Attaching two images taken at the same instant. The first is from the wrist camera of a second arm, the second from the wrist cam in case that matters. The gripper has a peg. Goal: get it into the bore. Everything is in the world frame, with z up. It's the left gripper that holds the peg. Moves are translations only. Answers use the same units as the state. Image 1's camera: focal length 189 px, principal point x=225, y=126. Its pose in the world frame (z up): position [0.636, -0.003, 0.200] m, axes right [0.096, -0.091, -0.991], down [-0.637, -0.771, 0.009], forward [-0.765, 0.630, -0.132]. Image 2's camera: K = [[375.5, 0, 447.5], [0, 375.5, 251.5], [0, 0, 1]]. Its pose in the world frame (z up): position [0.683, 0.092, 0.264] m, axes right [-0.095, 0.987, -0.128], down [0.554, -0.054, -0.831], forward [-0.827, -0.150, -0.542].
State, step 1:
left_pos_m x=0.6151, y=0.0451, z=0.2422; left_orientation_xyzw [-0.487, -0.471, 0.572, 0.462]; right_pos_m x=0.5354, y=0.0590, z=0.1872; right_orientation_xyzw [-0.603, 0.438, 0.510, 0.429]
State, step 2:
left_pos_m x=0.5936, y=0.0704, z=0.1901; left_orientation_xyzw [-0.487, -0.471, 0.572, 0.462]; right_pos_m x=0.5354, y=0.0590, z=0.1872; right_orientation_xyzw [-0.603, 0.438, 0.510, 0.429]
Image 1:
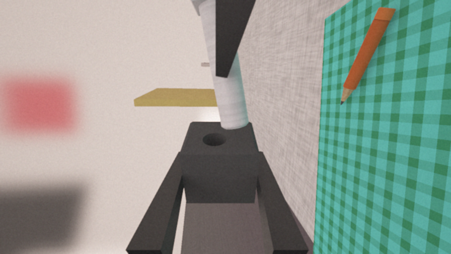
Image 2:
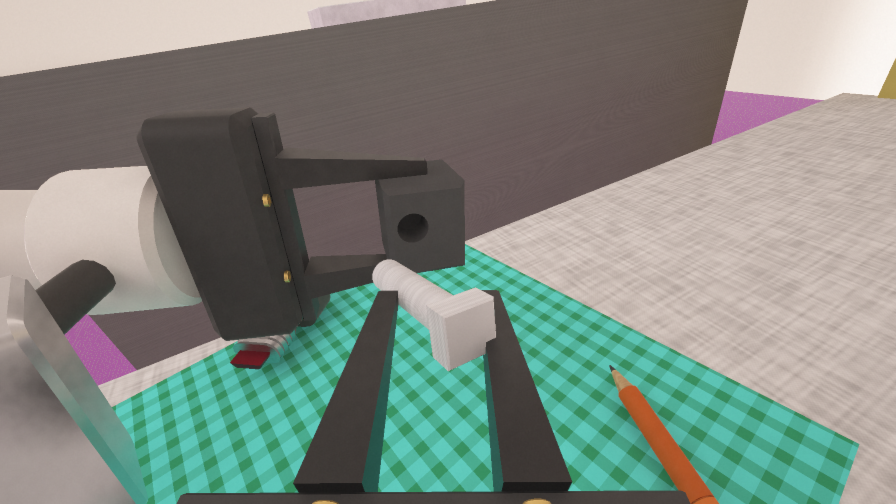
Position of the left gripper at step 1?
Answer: x=0.6151, y=0.0451, z=0.2422
